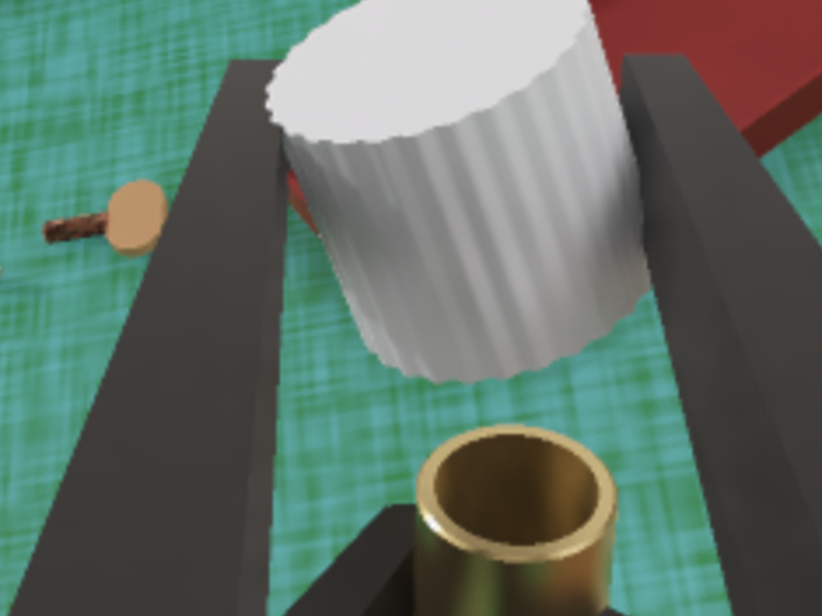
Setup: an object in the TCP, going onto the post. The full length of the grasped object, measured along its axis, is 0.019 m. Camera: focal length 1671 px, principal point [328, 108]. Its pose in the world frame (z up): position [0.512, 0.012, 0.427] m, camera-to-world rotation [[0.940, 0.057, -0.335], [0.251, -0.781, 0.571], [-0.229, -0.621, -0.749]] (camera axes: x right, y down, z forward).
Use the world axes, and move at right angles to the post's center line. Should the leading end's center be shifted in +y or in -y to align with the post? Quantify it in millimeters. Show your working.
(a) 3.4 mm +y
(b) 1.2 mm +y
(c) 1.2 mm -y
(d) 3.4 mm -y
Move right ≈ 1.3 mm, along [0.97, 0.15, -0.17]
Move away from the camera ≈ -4.0 mm, along [-0.21, 0.90, -0.39]
y: 1.3 × 0.15 + -4.0 × 0.9 = -3.4 mm
Answer: d
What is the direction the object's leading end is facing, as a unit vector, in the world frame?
[0.21, -0.31, -0.93]
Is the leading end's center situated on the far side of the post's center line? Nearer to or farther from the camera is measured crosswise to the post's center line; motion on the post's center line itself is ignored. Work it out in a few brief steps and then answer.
Leading end at [507, 278], post at [516, 487]
Gap along the axis ≈ 15.3 mm
Pushed straight on, it lands at [500, 449]
Its miss has a component of 36.3 px away from the camera
Scale that way ≈ 9.08 px/mm
Offset = 36.3 / 9.08 = 4.0 mm
Answer: Yes
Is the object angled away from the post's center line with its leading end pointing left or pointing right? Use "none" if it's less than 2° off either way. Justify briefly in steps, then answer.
Leading end at [507, 278]
10 mm back along its center line: [464, 161]
If it were straight, that would be at [511, 154]
The difference has a component of 46.7 px left
At about 14.98 px/mm, that's 46.7 / 14.98 = 3.1 mm
Its rear end leans asin(3.1 / 10) = 18° that way, so its leading end points right
Answer: Right
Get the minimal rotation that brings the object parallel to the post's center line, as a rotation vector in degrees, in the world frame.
[-6, 16, -7]
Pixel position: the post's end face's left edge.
[416, 480]
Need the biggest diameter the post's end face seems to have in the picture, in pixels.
203
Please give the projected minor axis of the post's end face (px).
135
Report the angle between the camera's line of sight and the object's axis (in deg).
56
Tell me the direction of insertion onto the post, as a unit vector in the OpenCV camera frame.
[0.02, 0.88, 0.48]
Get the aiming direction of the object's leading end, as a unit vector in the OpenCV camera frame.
[0.33, 0.83, 0.45]
